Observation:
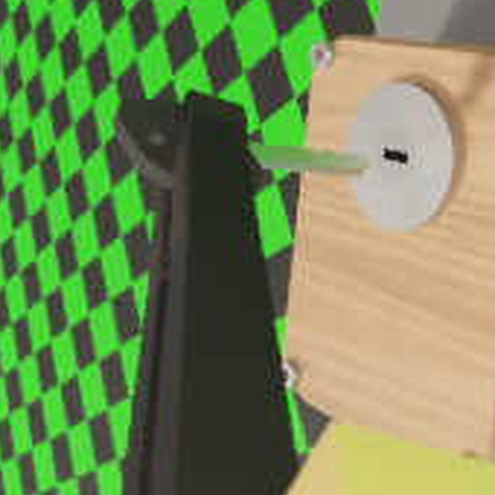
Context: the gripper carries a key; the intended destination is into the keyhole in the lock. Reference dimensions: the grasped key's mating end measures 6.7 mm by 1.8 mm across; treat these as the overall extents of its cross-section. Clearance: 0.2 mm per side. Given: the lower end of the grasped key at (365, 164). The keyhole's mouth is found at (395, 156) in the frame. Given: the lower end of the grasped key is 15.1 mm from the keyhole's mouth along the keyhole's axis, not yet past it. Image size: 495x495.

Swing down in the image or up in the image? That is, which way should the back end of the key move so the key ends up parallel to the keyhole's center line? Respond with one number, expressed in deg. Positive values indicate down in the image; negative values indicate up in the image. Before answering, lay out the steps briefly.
Leading end at (365, 164)
50 mm back along its center line: (155, 143)
If it were straight, that would be at (153, 164)
The difference has a component of 21.1 px up in the image
At about 5.79 px/mm, that's 21.1 / 5.79 = 3.6 mm
Its back end leans asin(3.6 / 50) = 4° that way, so its leading end points down in the image
=> +4

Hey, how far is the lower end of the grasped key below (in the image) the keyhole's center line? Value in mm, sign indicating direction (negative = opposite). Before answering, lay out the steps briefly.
Leading end at (365, 164), keyhole at (395, 156)
Gap along the axis ≈ 15.1 mm
Pushed straight in, it lands at (418, 163)
Its miss has a component of 7.9 px down in the image
Scale that way ≈ 4.71 px/mm
Offset = 7.9 / 4.71 = 1.7 mm
=> +1.7

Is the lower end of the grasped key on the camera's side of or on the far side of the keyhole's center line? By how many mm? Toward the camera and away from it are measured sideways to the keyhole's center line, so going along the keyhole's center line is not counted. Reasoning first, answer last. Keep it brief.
Leading end at (365, 164), keyhole at (395, 156)
Gap along the axis ≈ 15.1 mm
Pushed straight in, it lands at (418, 163)
Its miss has a component of 23.2 px towards the camera
Scale that way ≈ 3.45 px/mm
Offset = 23.2 / 3.45 = 6.7 mm
=> camera's side, 6.7 mm
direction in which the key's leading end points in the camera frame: [0.82, 0.09, 0.56]
